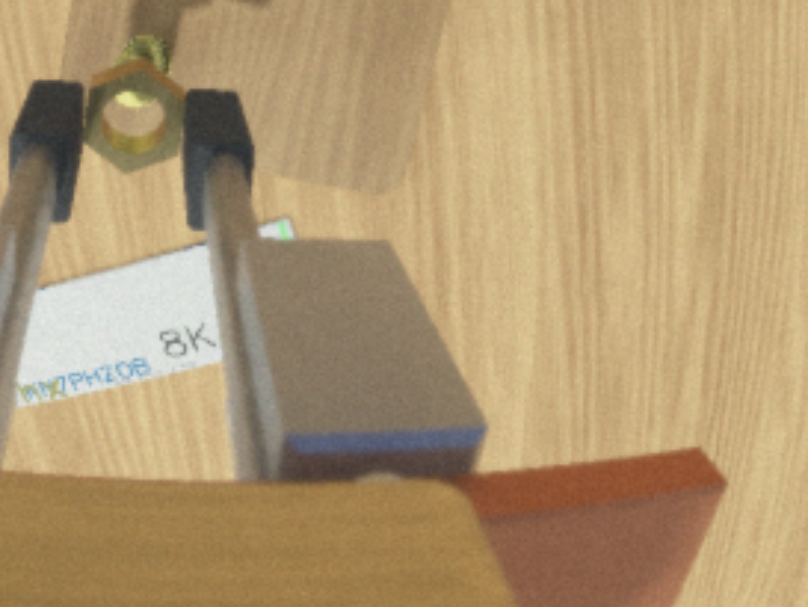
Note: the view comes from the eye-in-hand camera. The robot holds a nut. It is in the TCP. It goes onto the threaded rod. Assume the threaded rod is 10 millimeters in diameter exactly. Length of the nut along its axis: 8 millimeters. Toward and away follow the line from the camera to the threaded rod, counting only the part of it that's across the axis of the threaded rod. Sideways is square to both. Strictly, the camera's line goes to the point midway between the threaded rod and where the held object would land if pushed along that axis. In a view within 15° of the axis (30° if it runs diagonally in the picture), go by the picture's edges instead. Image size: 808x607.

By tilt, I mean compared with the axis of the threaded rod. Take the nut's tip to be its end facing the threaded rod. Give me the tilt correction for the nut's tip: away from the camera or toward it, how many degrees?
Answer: Toward the camera, 6°
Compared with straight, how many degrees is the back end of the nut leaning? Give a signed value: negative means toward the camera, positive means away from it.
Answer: -6°
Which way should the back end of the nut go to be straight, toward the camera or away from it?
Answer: Away from the camera, by 6°.
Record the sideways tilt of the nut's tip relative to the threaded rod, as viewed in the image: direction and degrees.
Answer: Left, 8°
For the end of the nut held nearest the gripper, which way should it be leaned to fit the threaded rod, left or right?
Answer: left
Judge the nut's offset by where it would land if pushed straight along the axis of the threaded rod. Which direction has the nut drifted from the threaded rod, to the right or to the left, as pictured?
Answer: It has drifted to the right.
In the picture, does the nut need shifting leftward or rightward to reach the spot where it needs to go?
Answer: It needs shifting leftward.
